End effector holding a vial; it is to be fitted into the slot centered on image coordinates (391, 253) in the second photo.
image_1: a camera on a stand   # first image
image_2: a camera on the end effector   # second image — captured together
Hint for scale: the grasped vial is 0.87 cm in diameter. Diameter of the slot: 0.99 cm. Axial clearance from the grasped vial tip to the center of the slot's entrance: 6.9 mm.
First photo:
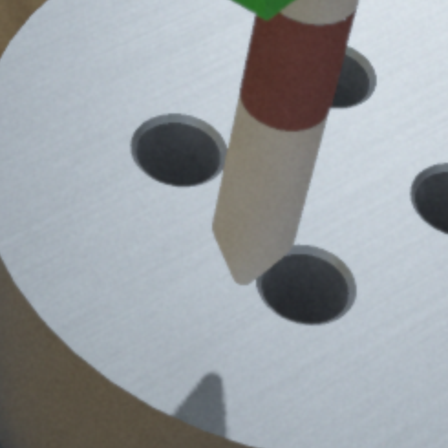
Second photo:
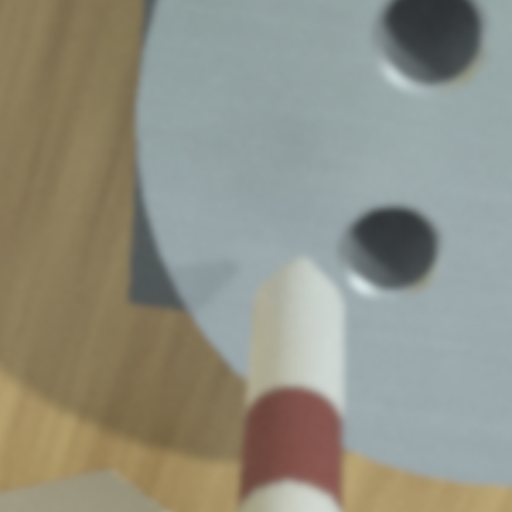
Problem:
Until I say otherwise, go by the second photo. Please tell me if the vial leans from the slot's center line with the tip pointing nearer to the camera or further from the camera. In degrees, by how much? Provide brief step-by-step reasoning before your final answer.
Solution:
Tip at (300, 266)
30 mm back along its center line: (292, 444)
If it were straight, that would be at (288, 444)
The difference has a component of 0.5 px nearer to the camera
At about 9.2 px/mm, that's 0.5 / 9.2 = 0.1 mm
Its rear end leans asin(0.1 / 30) = 0° that way
Final answer: 0°
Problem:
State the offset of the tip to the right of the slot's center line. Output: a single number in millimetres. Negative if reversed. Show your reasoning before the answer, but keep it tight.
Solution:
Tip at (300, 266), slot at (391, 253)
Gap along the axis ≈ 6.9 mm
Pushed straight in, it lands at (302, 232)
Its miss has a component of 89.8 px to the left
Scale that way ≈ 9.49 px/mm
Offset = 89.8 / 9.49 = 9.5 mm
Final answer: -9.5
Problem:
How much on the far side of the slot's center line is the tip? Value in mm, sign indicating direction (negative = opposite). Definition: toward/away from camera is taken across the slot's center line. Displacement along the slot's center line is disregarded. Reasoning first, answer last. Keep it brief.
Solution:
The second photo: tip at (300, 266), slot at (391, 253)
The first photo: tip at (242, 277), slot at (306, 284)
Let g be the gap along the axis, d the offset away from the second photo's camera, and s the offset to the right in the second photo
s ≈ -9.5 mm
In the second photo it looks 1.2 mm out along the axis: 0.5 g + 0.86 d + 0.05 s = 1.2
In the first photo it looks -1.1 mm out along the axis: 0.63 g - 0.4 d + 0.66 s = -1.1
Solving: g = 6.9 mm, d = -2.1 mm
Final answer: -2.1
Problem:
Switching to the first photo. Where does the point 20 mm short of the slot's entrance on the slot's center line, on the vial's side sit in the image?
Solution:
(338, 165)
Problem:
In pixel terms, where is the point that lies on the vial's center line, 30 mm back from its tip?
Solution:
(290, 77)
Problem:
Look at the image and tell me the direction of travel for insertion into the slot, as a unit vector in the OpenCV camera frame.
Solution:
[-0.14, 0.57, 0.81]
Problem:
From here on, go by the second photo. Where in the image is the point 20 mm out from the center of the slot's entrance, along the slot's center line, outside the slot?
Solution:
(393, 359)
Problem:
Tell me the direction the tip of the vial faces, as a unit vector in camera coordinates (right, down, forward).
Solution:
[-0.03, -0.69, 0.72]
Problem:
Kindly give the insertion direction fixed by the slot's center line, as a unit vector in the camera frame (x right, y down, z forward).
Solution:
[-0.01, -0.69, 0.72]
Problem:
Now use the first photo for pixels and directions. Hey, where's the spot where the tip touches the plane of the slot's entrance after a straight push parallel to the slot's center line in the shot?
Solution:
(234, 316)
